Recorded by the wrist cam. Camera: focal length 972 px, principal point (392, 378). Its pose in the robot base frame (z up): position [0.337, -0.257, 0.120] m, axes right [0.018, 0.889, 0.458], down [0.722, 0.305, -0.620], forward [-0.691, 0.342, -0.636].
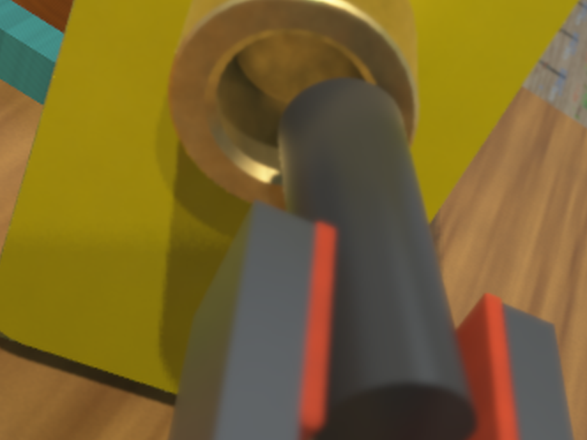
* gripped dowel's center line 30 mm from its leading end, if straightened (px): (327, 332)
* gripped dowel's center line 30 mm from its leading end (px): (379, 348)
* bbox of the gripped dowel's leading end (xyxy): [278, 77, 402, 183]

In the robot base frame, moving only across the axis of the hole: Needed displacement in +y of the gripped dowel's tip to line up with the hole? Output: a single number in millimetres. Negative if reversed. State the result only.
-5.0

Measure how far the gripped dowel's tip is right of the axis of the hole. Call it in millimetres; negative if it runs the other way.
+5.0

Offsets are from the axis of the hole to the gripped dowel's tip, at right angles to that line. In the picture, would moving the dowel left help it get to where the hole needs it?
Yes
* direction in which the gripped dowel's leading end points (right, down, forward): [-0.14, -0.76, 0.64]
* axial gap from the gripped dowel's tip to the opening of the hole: 1.2 mm

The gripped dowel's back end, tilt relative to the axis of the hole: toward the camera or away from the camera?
away

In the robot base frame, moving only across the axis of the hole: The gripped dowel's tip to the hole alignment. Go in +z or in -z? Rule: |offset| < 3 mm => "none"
none

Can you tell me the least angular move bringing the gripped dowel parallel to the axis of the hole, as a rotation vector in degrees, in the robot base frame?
[0, 0, -9]
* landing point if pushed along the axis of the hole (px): (341, 127)

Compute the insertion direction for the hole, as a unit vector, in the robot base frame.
[-1.00, 0.02, 0.00]

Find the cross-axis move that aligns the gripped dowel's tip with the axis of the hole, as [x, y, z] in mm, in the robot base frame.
[-0.1, -5.0, -0.8]
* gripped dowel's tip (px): (341, 133)

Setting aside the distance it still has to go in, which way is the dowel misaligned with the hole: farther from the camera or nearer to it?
Farther

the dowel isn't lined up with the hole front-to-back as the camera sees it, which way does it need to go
forward, toward the camera
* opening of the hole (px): (293, 113)

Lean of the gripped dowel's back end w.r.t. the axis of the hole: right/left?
right

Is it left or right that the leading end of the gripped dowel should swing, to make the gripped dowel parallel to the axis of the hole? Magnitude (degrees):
right, 9 degrees
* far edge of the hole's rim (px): (288, 178)
